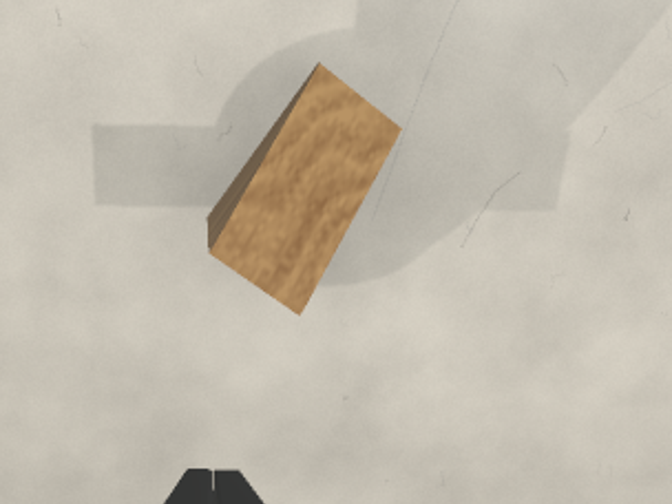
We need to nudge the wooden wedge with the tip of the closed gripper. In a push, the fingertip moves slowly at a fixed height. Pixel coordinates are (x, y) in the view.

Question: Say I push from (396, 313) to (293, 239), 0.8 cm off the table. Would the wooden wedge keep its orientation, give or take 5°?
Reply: No.
